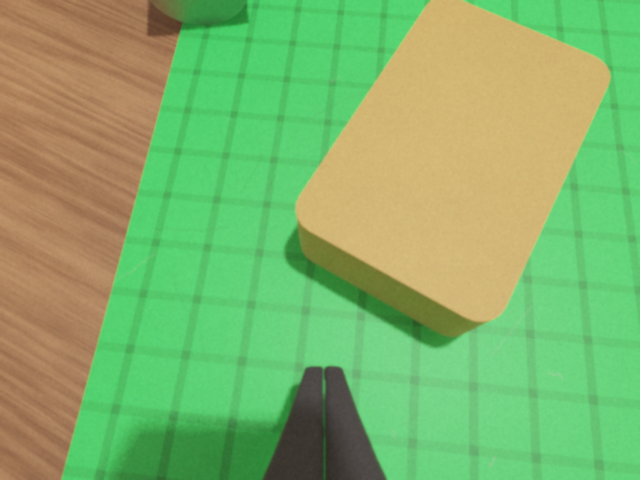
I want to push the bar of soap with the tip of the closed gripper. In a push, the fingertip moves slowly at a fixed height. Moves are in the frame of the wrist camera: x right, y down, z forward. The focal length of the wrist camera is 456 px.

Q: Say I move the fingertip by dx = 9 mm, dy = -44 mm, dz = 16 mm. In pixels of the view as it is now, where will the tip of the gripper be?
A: (354, 202)

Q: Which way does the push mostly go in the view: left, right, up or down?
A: up

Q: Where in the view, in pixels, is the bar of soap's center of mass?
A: (448, 160)

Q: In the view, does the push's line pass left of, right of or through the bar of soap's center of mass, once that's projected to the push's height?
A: Left of it

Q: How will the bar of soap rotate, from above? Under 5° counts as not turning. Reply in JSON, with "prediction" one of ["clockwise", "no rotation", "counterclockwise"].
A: {"prediction": "clockwise"}
